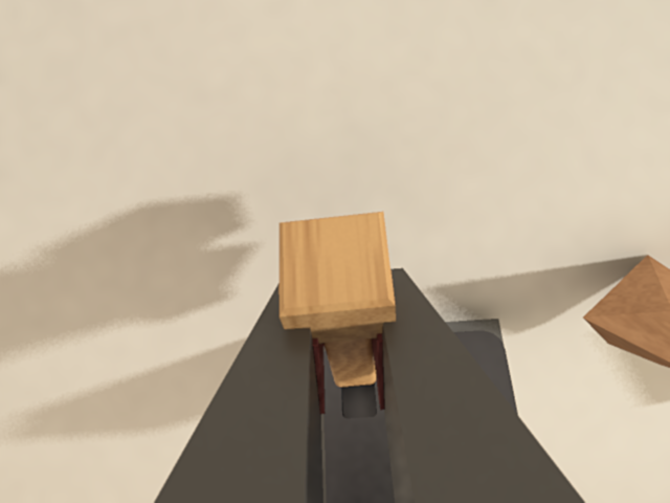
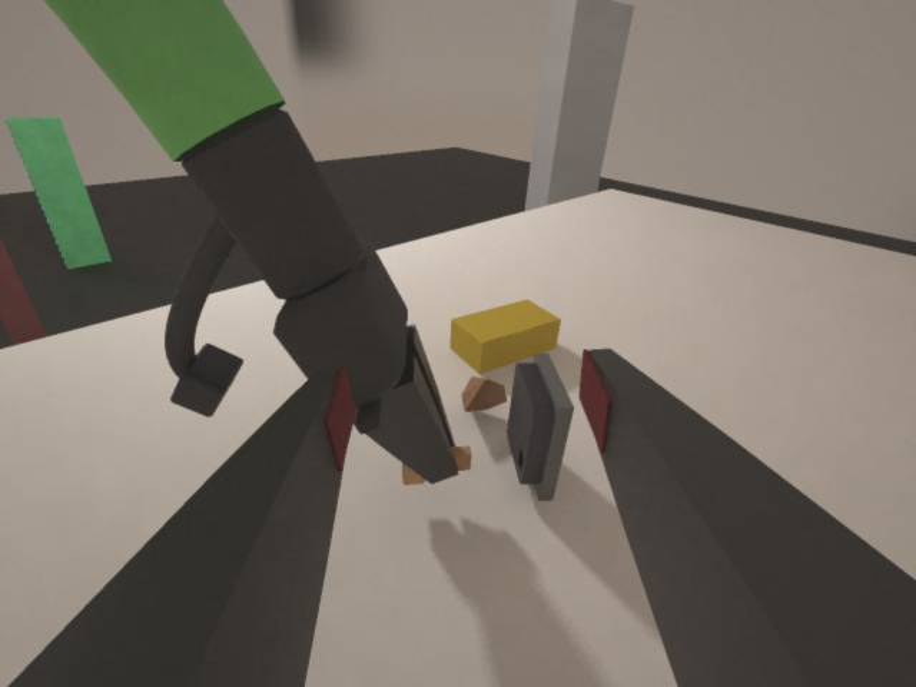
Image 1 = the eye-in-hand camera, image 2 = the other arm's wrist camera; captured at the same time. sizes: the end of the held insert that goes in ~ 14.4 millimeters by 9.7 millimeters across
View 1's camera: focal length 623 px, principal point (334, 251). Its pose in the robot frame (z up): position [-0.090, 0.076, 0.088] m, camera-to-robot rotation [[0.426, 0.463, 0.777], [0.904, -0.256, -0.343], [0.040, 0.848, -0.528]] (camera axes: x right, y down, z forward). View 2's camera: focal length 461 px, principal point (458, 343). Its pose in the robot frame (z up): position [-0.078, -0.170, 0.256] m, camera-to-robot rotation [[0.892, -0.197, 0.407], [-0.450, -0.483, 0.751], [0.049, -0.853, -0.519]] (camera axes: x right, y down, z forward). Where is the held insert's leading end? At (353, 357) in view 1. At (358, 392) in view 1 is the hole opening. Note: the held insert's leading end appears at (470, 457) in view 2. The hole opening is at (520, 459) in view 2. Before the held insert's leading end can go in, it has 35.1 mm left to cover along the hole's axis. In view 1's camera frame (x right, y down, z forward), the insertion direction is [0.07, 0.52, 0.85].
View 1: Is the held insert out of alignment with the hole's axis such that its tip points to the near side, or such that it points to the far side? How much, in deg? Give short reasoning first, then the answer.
If it were straight, the held insert would be seen about 22° from end-on
It's seen about 23° from end-on
Its rear end leans 23 - 22 = 1° to the far side, so its tip points to the near side
Answer: Near side, 1 degree
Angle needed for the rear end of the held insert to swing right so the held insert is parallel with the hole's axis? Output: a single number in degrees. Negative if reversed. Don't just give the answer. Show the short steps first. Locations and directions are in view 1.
Tip at (353, 357)
30 mm back along its center line: (341, 299)
If it were straight, that would be at (347, 300)
The difference has a component of 5.9 px left
At about 4.98 px/mm, that's 5.9 / 4.98 = 1.2 mm
Its rear end leans asin(1.2 / 30) = 2° that way, so its tip points right
Answer: 2
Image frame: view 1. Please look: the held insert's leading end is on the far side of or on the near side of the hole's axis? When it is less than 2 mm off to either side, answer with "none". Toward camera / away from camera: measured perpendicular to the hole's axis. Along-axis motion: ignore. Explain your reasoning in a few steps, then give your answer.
View 1: tip at (353, 357), hole at (358, 392)
View 2: tip at (470, 457), hole at (520, 459)
Let g be the gap along the axis, d the offset away from view 1's camera, and s the offset to the right in view 1
s ≈ -0.2 mm
In view 1 it looks 8.3 mm out along the axis: 0.33 g + 0.95 d = 8.3
In view 2 it looks 33.6 mm out along the axis: 0.97 g + 0.16 d + 0.17 s = 33.6
Solving: g = 35.3 mm, d = -3.5 mm
Answer: Near side
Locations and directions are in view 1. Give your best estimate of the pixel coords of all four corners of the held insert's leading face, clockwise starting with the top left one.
(335, 335), (368, 331), (373, 381), (338, 384)
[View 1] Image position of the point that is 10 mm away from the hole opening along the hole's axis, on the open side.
(357, 381)
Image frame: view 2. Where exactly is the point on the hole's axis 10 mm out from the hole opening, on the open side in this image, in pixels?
(506, 460)
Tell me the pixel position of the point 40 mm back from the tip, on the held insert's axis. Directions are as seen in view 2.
(410, 462)
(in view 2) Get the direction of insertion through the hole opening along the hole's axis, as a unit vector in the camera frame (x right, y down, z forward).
[0.99, -0.01, 0.10]
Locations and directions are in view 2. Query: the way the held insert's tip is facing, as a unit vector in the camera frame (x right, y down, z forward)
[0.99, -0.04, 0.13]
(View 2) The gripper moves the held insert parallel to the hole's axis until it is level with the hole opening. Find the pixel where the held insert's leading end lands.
(521, 456)
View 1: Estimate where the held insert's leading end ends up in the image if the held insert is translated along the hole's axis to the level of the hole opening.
(358, 404)
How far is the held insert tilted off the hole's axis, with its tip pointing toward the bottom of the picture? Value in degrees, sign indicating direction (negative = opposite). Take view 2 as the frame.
-2
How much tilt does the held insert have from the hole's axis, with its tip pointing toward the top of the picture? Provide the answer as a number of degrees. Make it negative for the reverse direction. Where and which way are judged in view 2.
2
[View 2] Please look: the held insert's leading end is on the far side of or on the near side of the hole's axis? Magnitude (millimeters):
Near side, 2.4 mm
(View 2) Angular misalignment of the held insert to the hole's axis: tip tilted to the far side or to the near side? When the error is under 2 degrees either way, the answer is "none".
none
